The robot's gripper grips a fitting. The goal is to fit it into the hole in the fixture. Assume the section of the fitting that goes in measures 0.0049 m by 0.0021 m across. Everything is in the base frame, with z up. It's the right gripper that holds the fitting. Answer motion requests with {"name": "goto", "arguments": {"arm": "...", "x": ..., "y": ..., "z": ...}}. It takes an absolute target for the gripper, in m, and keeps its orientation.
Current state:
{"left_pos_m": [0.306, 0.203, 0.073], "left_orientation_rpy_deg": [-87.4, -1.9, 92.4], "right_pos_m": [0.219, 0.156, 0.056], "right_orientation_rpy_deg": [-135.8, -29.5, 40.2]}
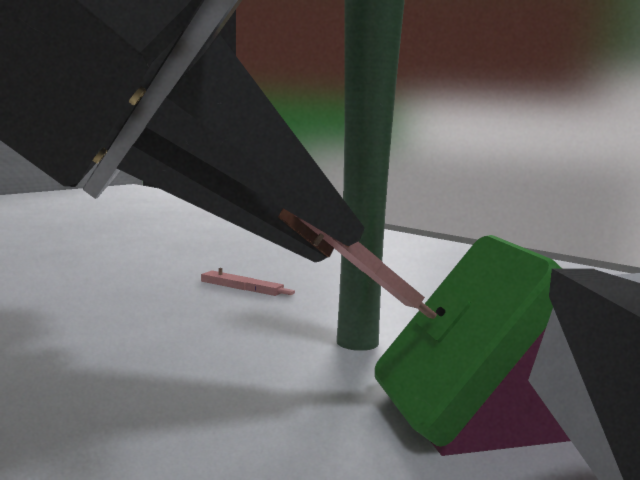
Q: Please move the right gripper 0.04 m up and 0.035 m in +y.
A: {"name": "goto", "arguments": {"arm": "right", "x": 0.219, "y": 0.191, "z": 0.096}}

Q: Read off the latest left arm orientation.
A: [-87.4, -1.9, 92.4]
